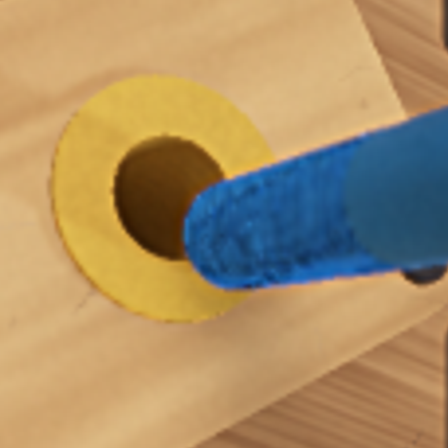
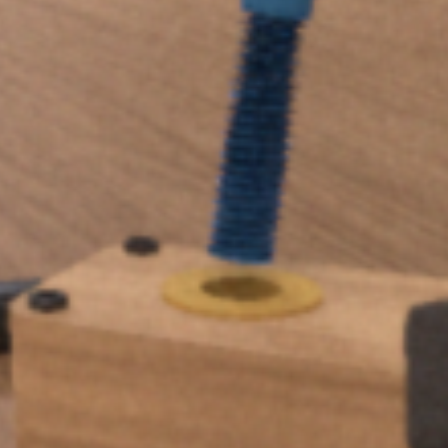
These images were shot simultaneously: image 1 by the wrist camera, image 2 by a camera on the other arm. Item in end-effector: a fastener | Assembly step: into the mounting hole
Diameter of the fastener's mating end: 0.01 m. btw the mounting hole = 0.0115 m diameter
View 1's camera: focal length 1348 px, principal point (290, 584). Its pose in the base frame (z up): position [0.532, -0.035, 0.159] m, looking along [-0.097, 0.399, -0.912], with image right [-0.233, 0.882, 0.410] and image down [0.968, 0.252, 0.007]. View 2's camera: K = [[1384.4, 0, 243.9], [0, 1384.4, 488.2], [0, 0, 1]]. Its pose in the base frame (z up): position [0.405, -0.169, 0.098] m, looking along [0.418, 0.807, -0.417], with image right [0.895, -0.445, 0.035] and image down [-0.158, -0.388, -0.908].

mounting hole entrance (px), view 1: (173, 198)
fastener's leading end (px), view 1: (232, 237)
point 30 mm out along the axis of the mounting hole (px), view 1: (314, 90)
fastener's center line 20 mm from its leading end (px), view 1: (327, 215)
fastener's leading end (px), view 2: (240, 258)
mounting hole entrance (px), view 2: (242, 288)
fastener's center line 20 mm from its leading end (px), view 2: (261, 112)
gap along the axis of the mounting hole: 3 mm
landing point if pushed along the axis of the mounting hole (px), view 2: (239, 276)
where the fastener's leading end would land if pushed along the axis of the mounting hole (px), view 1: (222, 243)
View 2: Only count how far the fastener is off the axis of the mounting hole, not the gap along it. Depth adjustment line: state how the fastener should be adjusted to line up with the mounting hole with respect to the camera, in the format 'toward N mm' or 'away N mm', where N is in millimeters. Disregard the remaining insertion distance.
toward 6 mm
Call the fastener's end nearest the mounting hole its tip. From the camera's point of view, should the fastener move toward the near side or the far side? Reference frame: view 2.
Toward the near side.
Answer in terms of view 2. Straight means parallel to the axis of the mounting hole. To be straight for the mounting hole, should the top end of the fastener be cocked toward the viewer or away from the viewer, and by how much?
Toward the viewer, 5.3°
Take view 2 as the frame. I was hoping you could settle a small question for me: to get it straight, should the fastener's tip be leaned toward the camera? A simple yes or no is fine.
No
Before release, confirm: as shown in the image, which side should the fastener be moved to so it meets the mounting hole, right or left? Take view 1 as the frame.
Left
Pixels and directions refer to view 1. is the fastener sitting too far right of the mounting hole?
yes
